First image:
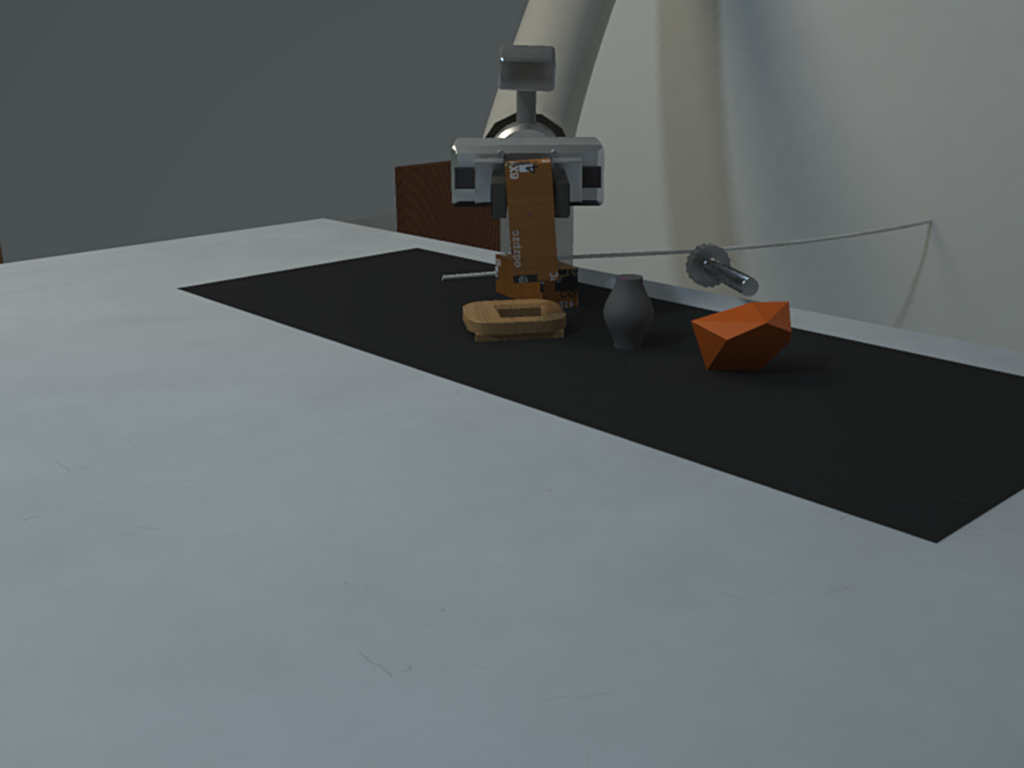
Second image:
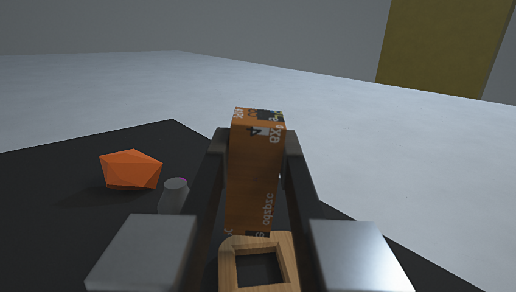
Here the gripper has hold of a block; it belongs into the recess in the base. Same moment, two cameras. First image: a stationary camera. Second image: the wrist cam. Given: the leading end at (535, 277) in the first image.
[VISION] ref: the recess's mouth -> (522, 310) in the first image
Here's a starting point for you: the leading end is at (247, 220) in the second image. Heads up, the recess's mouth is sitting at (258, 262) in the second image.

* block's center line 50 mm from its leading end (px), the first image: (529, 188)
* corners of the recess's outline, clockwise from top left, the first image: (496, 305), (541, 304), (549, 314), (503, 316)
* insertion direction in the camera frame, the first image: [0.01, 0.95, 0.30]
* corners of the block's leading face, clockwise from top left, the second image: (228, 205), (268, 208), (269, 238), (223, 234)
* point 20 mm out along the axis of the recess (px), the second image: (260, 235)
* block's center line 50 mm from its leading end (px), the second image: (255, 143)
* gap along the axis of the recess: 21.4 mm
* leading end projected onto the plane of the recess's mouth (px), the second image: (246, 248)
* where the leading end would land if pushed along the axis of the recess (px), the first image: (535, 314)

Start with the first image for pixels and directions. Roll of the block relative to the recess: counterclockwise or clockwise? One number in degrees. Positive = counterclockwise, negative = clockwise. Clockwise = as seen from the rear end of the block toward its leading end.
-9

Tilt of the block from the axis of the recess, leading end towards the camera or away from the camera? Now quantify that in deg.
towards, 1 deg

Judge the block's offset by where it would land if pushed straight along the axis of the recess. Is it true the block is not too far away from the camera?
Yes

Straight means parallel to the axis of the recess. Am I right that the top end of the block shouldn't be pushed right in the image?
No

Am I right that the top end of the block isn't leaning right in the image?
Yes

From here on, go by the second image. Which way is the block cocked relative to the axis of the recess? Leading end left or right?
left

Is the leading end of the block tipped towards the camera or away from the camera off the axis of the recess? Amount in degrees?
away, 1 deg
